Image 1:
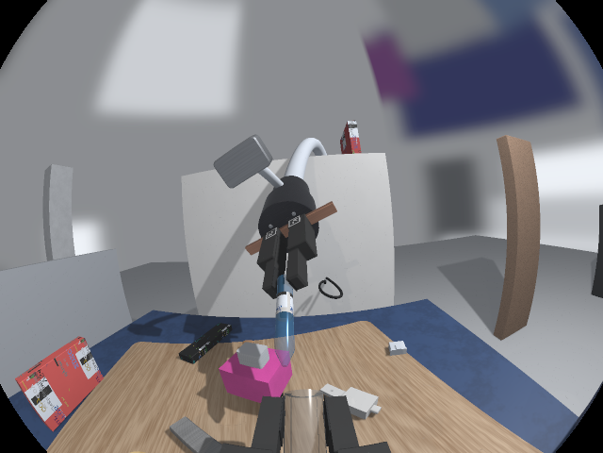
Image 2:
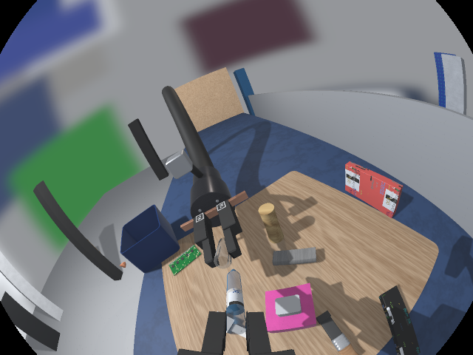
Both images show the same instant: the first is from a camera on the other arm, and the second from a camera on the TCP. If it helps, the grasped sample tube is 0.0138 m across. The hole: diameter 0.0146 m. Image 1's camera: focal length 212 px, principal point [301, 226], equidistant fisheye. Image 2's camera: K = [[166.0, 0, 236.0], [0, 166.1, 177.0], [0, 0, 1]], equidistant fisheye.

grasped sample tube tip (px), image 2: [233, 270]
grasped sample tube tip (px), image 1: [284, 366]
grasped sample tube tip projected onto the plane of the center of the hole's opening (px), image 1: [283, 396]
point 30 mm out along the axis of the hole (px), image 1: [302, 351]

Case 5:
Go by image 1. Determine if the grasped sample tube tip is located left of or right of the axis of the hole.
left

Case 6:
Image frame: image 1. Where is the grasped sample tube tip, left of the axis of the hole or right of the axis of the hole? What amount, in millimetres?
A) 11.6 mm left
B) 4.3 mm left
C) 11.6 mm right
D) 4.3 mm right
A
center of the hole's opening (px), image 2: [222, 261]
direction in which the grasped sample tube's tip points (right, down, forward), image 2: [-0.04, 0.00, 1.00]
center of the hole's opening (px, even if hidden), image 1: [303, 393]
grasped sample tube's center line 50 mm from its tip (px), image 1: [284, 309]

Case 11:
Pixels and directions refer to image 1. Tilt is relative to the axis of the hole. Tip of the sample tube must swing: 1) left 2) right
1

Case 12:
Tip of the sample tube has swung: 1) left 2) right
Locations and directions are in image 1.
2

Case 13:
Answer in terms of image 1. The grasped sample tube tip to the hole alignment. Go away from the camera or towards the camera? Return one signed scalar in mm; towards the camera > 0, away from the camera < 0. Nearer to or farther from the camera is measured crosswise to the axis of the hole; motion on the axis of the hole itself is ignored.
6.5
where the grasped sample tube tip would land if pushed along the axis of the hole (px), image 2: [233, 261]
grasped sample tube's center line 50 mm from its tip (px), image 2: [234, 299]
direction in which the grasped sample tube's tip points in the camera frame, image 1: [0.05, 0.49, -0.87]
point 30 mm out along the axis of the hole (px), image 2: [220, 274]
